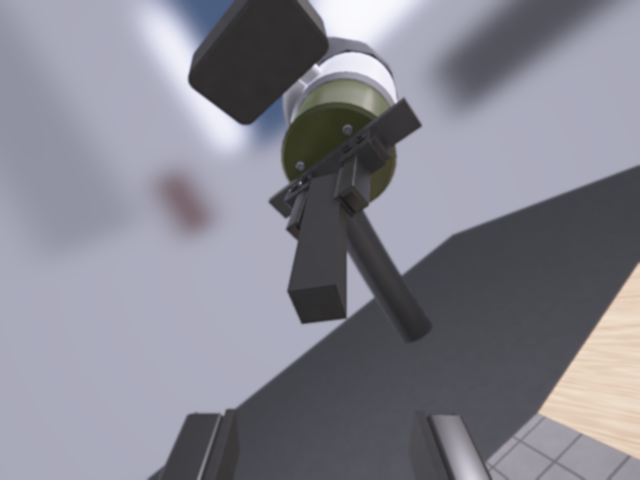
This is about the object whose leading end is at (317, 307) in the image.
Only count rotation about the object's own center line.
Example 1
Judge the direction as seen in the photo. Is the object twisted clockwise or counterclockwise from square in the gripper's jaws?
Clockwise
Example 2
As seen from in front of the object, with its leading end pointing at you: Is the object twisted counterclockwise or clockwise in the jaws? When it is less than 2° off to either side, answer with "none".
Clockwise
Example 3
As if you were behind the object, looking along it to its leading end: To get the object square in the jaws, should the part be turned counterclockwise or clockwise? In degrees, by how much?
Clockwise, 25.6°
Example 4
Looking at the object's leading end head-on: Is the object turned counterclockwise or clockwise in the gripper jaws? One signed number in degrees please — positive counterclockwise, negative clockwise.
-25.6
